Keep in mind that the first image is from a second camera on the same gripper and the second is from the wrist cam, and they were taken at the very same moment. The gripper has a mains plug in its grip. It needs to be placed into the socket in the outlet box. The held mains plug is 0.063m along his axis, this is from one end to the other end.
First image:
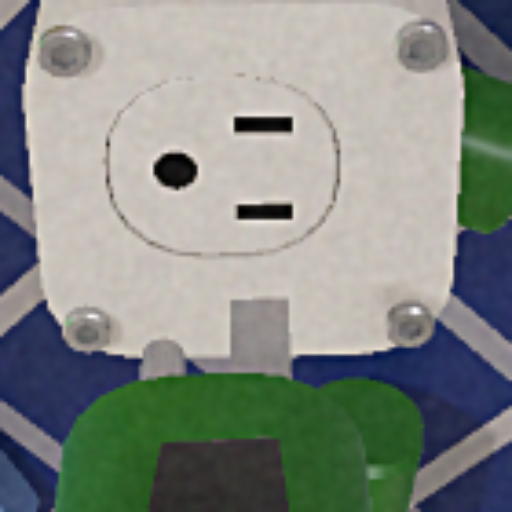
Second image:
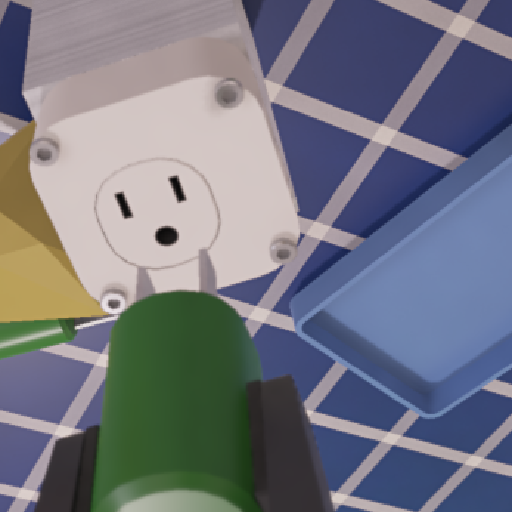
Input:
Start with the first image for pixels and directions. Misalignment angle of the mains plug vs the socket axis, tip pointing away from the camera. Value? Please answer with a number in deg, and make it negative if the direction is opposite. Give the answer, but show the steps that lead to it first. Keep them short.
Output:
Tip at (216, 350)
10 mm back along its center line: (215, 407)
If it were straight, that would be at (215, 410)
The difference has a component of 2.6 px toward the camera
At about 7.19 px/mm, that's 2.6 / 7.19 = 0.4 mm
Its rear end leans asin(0.4 / 10) = 2° that way, so its tip points away from the camera
Answer: 2

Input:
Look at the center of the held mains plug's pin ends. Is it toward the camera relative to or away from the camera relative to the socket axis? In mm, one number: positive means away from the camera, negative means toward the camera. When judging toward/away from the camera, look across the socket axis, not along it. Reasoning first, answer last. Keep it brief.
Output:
The first image: tip at (216, 350), socket at (222, 169)
The second image: tip at (185, 288), socket at (158, 215)
Let g be the gap along the axis, d the offset away from the first image's camera, and s the offset to the right in the first image
s ≈ -0.4 mm
In the first image it looks 20.2 mm out along the axis: 0.54 g + 0.84 d = 20.2
In the second image it looks 14.6 mm out along the axis: 0.53 g - 0.23 d - 0.81 s = 14.6
Solving: g = 29.2 mm, d = 5.3 mm
Answer: 5.3

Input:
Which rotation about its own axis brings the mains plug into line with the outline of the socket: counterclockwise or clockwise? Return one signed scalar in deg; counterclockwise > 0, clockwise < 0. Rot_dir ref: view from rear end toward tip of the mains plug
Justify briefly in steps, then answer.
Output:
Across its tip, its midline runs from (143, 354) to (289, 347)
Matched to the socket, that would run from (143, 352) to (289, 349)
So it's rolled about 2° counterclockwise
Answer: -2
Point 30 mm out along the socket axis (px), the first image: (220, 318)
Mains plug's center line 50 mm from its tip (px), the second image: (185, 486)
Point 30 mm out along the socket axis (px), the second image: (159, 296)
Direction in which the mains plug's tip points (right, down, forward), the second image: [-0.01, -0.50, 0.87]
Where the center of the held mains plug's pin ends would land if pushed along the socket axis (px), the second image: (181, 210)
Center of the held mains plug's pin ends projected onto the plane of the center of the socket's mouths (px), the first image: (219, 205)
